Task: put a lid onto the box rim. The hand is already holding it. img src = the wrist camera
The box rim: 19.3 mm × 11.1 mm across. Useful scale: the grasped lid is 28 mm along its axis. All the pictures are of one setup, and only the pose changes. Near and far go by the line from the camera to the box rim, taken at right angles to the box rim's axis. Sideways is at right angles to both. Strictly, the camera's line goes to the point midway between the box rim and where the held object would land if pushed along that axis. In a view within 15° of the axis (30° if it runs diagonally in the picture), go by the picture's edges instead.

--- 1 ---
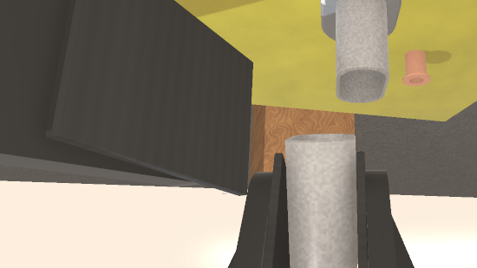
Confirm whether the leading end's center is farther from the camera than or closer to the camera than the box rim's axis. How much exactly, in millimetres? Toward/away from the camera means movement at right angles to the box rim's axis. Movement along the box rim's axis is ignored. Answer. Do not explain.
Farther, 4.2 mm

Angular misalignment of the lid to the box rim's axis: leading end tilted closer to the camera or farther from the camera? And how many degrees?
Closer, 21 degrees

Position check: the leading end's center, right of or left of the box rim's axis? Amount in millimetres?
Left, 9.0 mm

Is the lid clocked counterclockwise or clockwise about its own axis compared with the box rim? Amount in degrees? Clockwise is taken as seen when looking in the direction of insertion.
Counterclockwise, 3 degrees

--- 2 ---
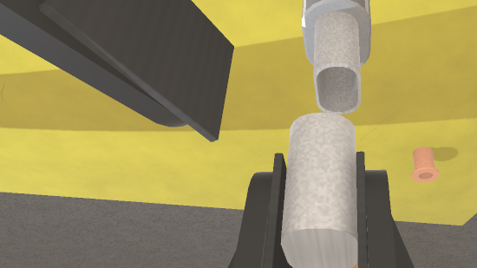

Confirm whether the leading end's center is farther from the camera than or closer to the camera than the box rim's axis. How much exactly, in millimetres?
Farther, 4.5 mm

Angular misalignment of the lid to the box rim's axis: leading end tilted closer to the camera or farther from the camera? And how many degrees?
Farther, 3 degrees

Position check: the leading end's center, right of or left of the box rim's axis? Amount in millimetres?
Left, 3.3 mm

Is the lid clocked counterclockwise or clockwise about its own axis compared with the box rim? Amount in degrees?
0 degrees

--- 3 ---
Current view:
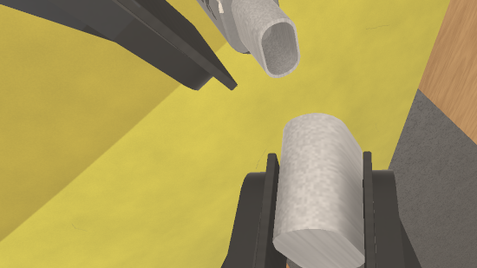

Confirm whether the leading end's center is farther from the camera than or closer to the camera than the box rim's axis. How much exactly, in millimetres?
Farther, 0.9 mm

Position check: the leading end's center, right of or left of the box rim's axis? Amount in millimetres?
Left, 6.4 mm

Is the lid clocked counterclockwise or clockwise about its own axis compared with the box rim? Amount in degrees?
Counterclockwise, 21 degrees
